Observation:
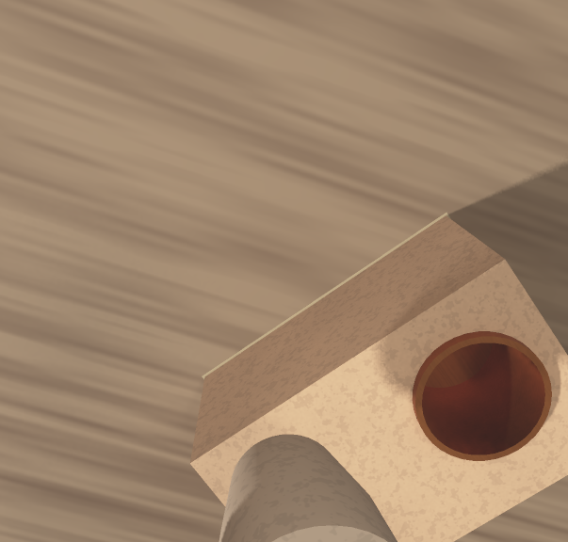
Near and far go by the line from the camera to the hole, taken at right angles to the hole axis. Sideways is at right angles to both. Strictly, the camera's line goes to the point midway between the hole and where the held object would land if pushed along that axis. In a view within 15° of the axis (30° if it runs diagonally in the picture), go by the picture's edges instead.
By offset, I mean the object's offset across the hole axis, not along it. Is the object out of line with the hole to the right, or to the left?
left
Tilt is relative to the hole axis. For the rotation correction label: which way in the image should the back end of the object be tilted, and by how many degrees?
Left, 6.4°
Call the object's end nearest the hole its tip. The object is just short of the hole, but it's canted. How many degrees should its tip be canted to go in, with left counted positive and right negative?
-6.4°
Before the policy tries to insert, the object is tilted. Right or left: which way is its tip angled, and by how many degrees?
Left, 6.4 degrees
